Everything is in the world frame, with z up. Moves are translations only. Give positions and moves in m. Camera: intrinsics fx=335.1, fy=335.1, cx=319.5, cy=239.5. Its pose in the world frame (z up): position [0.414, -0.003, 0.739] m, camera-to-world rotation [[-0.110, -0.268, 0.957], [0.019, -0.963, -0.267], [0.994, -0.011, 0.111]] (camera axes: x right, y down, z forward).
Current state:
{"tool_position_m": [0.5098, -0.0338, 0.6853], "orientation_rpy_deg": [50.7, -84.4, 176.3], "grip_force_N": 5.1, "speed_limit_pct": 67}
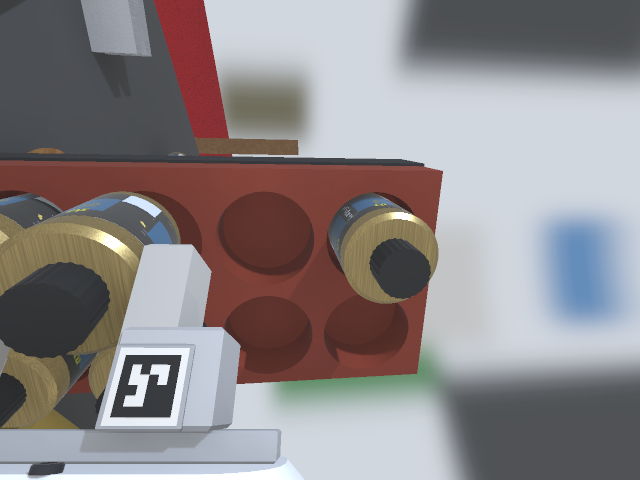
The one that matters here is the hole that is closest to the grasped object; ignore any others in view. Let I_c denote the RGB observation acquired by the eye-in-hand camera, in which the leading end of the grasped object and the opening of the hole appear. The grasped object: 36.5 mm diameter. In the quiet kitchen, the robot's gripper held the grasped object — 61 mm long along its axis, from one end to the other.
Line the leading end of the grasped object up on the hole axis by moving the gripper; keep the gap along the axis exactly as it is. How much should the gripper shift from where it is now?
[0.0001, -0.0047, 0.0028]
